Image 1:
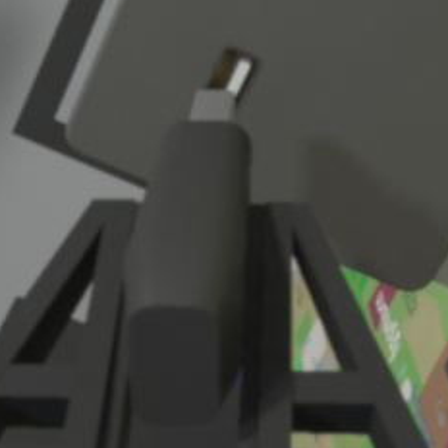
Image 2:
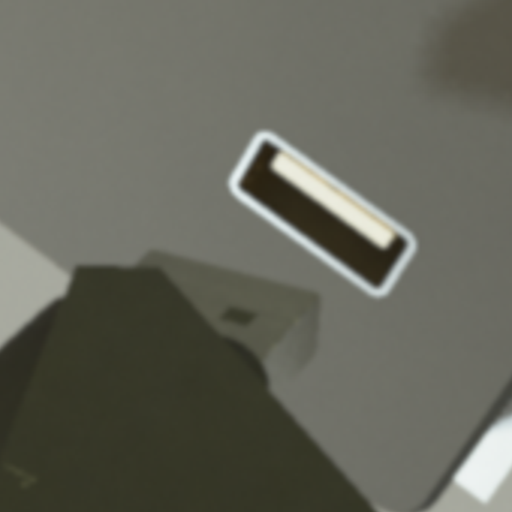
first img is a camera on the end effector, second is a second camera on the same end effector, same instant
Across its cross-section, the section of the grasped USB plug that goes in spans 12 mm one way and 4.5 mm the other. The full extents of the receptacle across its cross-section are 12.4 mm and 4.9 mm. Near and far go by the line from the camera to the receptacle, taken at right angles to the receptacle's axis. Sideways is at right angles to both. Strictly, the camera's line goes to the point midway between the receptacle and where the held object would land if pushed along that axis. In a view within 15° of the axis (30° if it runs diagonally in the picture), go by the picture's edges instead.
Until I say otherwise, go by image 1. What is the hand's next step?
Twist the grasped USB plug 24 degrees clockwise, as seen from its back end. Then guide it straight in.
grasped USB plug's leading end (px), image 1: (216, 136)
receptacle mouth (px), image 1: (224, 92)
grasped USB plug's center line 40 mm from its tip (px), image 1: (176, 358)
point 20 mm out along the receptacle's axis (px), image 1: (212, 155)
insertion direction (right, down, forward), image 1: [0.02, -0.29, 0.96]
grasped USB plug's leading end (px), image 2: (233, 300)
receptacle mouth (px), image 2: (321, 213)
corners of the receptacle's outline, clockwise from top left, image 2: (264, 135), (411, 241), (379, 292), (234, 186)
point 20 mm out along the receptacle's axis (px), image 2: (197, 335)
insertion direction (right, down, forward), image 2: [0.48, -0.29, 0.83]
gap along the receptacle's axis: 14.6 mm
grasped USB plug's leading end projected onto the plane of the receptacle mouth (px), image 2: (321, 213)
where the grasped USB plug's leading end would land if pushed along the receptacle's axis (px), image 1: (224, 92)
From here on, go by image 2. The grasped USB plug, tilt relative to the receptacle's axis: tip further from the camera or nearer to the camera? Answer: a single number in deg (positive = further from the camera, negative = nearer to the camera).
1
